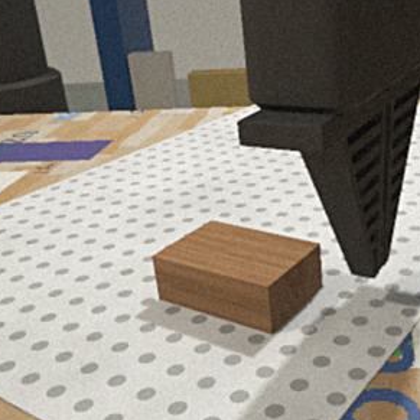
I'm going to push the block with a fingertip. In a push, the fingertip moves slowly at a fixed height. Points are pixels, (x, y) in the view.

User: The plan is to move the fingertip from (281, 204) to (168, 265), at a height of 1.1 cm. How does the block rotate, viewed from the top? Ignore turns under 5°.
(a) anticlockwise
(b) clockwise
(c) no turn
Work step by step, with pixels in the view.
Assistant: In the view, it goes mostly left.
The center of mass is at (238, 271). Projected to the push's height, it's at (237, 261).
The push's line passes above the center of mass.
Pushing left, above the center of mass, turns it counterclockwise.
Answer: a
